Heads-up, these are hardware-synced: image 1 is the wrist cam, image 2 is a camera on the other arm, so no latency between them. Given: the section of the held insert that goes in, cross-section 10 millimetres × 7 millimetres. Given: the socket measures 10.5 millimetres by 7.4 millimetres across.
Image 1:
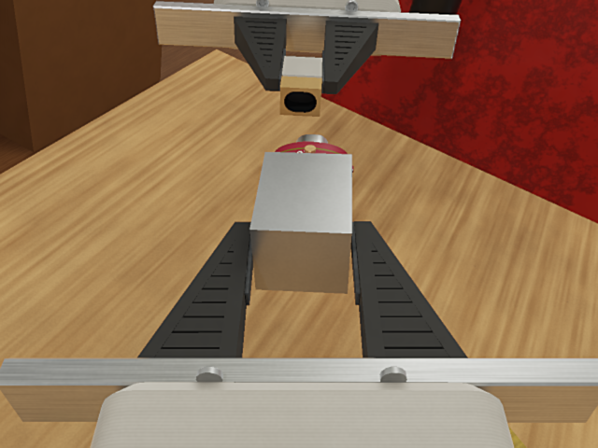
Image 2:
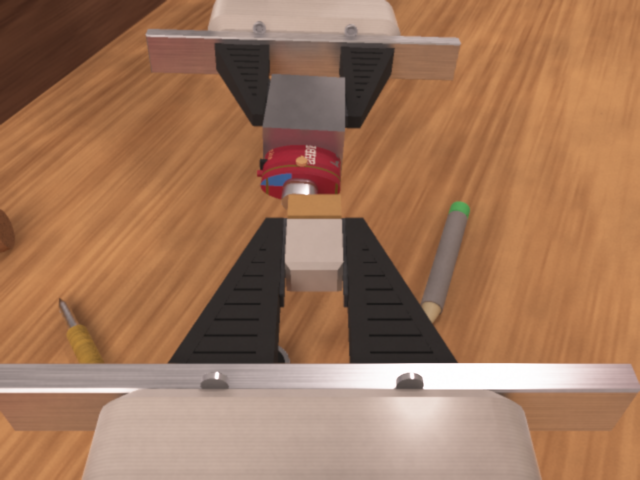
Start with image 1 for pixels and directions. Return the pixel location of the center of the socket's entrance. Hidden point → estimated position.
(300, 102)
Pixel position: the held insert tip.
(312, 143)
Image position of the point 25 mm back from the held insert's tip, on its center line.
(307, 194)
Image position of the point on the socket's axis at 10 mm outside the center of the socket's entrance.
(299, 118)
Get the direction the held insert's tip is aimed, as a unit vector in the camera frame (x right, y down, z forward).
[0.07, -0.67, 0.74]
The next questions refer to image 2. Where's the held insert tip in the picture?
(299, 203)
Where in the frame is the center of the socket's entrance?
(314, 209)
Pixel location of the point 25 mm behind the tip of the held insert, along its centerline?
(303, 150)
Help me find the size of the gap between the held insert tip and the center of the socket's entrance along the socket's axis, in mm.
11
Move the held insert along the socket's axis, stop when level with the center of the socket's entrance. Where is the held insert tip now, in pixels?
(298, 231)
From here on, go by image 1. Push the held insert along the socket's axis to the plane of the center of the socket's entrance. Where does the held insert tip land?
(312, 124)
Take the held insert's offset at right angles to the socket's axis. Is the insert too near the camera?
No
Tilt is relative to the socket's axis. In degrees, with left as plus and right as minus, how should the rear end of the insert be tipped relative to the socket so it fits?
-2°
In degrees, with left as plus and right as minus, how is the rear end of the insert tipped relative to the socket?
+2°
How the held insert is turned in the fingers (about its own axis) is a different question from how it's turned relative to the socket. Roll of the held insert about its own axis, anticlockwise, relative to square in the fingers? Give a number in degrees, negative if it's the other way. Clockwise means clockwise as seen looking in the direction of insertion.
0
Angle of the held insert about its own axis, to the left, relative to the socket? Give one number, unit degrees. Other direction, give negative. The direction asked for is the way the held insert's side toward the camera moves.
2
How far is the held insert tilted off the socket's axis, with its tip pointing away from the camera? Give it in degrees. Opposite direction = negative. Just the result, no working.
-2
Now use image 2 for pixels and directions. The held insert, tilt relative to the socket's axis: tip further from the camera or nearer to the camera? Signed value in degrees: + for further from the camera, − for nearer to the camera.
-2
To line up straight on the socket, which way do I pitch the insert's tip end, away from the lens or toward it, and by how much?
Away from the lens, 2°
